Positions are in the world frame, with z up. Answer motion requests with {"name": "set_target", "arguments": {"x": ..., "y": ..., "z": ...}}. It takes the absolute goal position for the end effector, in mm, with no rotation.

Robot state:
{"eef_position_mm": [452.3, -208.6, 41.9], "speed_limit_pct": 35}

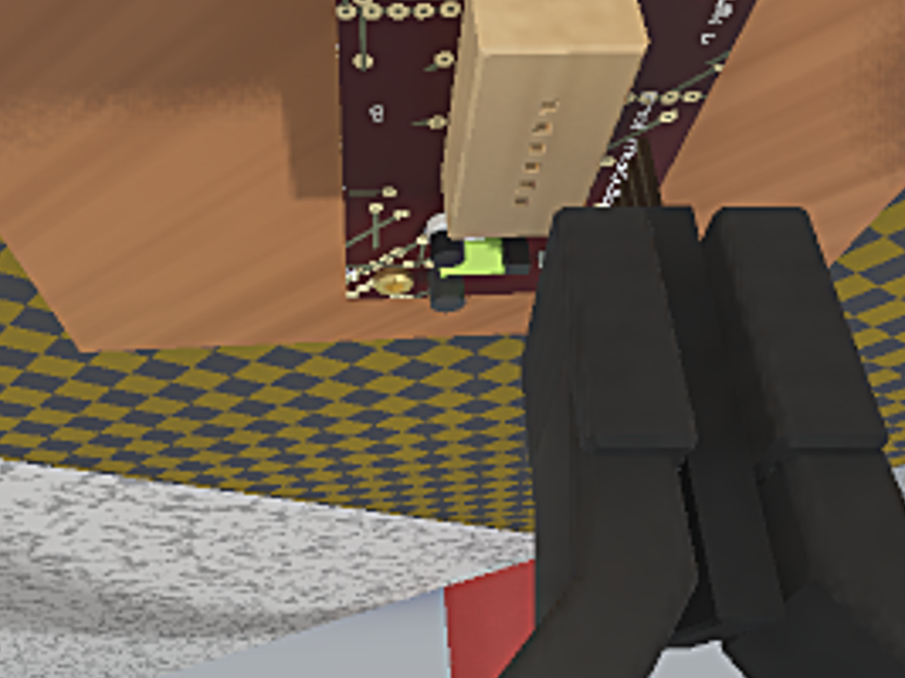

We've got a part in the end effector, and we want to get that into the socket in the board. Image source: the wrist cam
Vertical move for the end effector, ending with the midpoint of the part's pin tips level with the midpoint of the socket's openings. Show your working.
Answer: Now at [452.3, -208.6, 41.9]
Move by [0.0, 0.0, -4.9]
x: 452.3 + 0.0 = 452.3
y: -208.6 + 0.0 = -208.6
z: 41.9 - 4.9 = 37.0
=> {"name": "set_target", "arguments": {"x": 452.3, "y": -208.6, "z": 37.0}}
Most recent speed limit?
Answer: 35%
